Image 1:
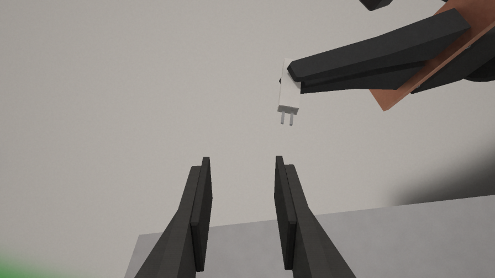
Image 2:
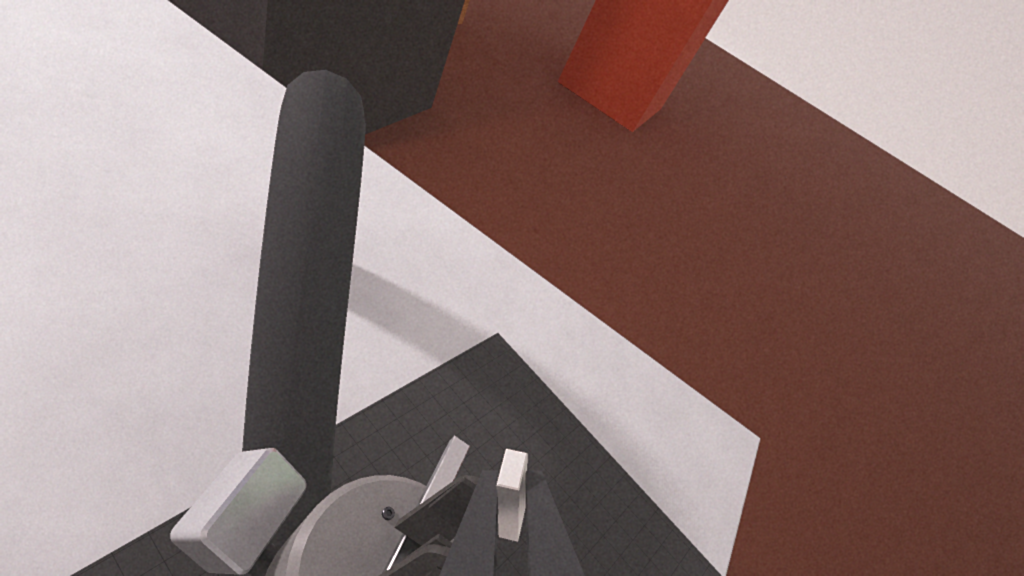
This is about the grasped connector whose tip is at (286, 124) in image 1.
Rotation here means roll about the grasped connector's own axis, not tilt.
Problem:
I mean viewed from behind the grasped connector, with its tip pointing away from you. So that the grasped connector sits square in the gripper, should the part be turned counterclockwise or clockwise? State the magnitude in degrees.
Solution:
13° counterclockwise
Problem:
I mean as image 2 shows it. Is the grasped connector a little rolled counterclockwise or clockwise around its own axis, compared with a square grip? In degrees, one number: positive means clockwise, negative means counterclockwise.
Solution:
13
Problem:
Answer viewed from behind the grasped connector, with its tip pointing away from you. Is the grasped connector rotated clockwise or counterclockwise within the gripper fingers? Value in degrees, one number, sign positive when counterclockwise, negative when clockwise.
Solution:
-13
